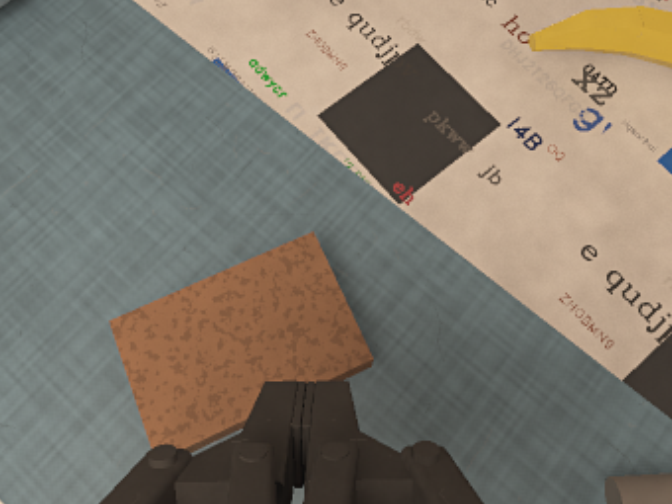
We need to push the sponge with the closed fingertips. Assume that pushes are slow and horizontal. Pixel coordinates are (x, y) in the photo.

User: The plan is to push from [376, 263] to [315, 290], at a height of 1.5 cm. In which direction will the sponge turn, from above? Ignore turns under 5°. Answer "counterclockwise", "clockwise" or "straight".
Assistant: straight
